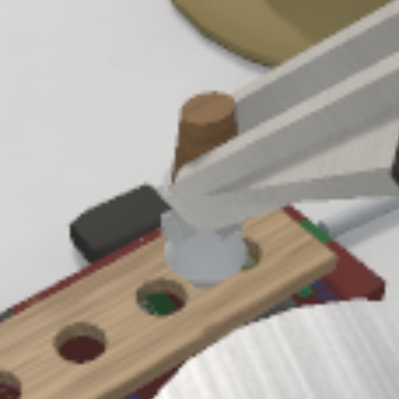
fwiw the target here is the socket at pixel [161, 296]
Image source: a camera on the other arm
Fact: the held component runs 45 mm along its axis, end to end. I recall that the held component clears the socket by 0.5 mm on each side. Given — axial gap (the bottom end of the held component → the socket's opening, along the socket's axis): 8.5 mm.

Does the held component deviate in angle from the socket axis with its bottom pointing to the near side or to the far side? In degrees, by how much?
0°

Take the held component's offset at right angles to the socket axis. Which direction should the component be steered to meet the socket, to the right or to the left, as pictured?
It should be steered to the left.

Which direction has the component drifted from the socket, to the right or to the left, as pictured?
It has drifted to the right.

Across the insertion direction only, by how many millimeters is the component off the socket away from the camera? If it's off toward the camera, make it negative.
-2.4 mm
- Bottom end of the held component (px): (204, 277)
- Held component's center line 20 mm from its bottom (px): (206, 207)
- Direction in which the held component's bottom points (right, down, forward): [-0.01, 0.76, 0.65]
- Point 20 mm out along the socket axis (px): (160, 229)
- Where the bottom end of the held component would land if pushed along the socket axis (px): (204, 304)
